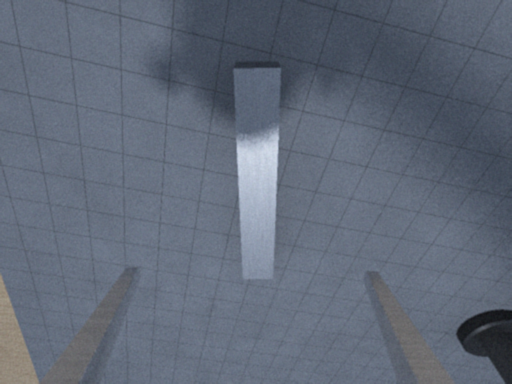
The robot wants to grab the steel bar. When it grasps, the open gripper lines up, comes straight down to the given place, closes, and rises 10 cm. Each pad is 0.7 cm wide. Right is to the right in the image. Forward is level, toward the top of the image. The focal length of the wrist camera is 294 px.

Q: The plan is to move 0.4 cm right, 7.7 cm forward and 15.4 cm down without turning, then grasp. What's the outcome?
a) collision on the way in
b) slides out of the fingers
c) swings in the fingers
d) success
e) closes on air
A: e

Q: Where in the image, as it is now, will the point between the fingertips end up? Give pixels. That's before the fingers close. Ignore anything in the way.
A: (259, 43)

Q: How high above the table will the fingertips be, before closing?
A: 1.4 cm
